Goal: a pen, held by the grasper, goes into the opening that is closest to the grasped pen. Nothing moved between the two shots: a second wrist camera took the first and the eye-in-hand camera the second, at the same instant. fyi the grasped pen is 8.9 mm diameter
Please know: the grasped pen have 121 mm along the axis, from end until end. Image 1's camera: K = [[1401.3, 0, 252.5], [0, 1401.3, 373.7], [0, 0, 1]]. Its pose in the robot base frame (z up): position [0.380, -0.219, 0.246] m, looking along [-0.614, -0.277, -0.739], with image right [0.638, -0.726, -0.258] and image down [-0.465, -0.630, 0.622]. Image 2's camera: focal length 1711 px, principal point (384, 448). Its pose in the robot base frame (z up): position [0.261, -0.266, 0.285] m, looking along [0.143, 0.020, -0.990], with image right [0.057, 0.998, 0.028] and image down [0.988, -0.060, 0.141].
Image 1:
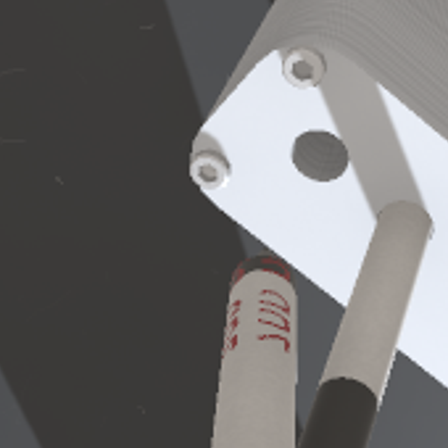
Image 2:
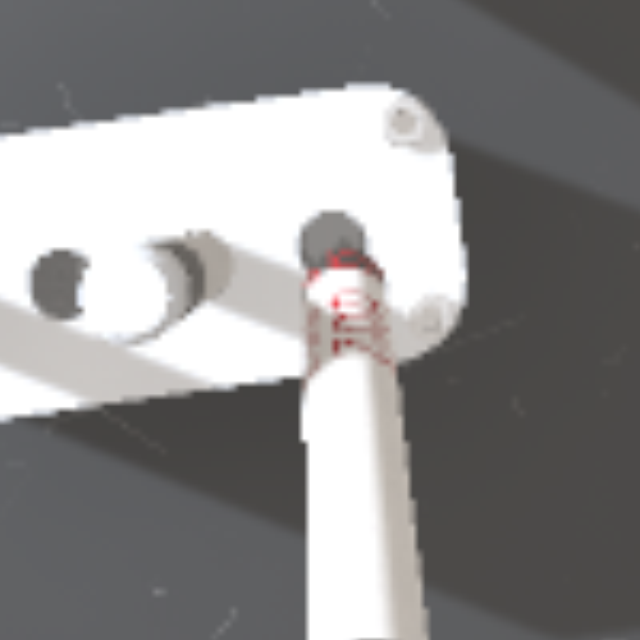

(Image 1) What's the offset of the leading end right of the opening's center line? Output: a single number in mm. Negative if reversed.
-2
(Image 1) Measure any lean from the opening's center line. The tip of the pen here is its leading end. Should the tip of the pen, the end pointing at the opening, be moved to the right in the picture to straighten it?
Yes
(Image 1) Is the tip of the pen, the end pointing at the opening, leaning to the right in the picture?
No
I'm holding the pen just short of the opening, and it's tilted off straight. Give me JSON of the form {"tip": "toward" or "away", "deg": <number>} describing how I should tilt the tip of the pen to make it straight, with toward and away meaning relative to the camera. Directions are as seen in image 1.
{"tip": "toward", "deg": 18}
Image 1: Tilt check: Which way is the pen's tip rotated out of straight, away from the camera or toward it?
The tip is rotated 18° away from the camera.
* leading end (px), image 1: (266, 250)
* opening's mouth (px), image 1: (319, 156)
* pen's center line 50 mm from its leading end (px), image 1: (255, 409)
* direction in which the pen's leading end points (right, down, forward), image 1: [0.03, -0.44, 0.90]
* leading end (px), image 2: (343, 242)
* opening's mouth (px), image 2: (332, 246)
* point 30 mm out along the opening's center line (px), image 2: (332, 252)
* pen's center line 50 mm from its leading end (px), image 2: (354, 438)
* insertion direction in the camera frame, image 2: [-0.03, -0.14, 0.99]
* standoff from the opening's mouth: 28 mm
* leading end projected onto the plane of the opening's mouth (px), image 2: (342, 238)
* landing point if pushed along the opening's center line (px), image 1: (309, 153)
